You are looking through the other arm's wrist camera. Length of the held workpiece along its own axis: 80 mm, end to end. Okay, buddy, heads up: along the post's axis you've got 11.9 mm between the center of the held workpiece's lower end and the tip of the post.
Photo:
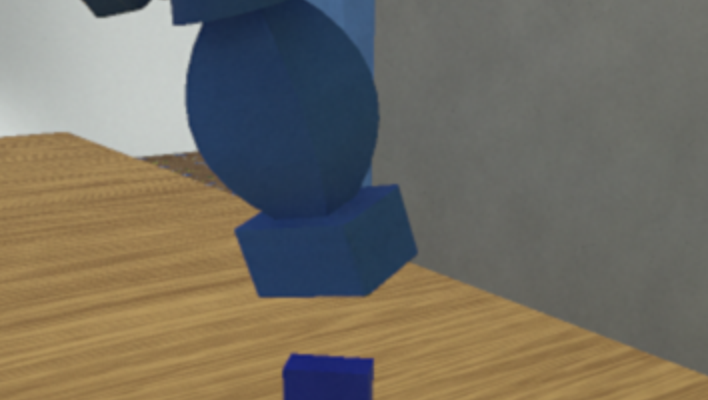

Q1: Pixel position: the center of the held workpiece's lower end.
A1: (338, 275)
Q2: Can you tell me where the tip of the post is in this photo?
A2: (328, 363)
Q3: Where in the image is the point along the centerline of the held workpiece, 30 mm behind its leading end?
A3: (272, 74)
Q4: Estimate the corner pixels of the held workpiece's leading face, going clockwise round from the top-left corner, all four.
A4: (255, 299), (312, 256), (421, 252), (368, 297)
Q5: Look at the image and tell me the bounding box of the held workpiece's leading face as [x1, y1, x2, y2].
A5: [255, 252, 421, 299]
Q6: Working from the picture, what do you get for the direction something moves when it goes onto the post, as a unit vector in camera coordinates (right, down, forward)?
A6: [-0.05, 0.92, 0.38]
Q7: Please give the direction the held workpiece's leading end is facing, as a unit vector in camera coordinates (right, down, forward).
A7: [0.24, 0.86, 0.44]
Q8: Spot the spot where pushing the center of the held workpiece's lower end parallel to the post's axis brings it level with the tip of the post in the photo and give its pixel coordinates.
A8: (338, 351)
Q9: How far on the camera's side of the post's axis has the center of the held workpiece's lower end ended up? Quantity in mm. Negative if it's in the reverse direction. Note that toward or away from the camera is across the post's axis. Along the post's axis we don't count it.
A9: -5
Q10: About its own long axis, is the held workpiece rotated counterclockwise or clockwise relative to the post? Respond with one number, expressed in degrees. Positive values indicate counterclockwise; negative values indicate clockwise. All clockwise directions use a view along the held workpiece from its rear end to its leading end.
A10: -27
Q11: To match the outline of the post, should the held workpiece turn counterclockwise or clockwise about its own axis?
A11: Counterclockwise
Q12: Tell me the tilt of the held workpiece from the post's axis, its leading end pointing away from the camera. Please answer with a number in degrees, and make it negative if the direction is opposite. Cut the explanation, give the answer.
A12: 3
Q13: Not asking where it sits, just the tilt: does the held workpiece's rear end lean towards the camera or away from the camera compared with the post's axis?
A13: Towards
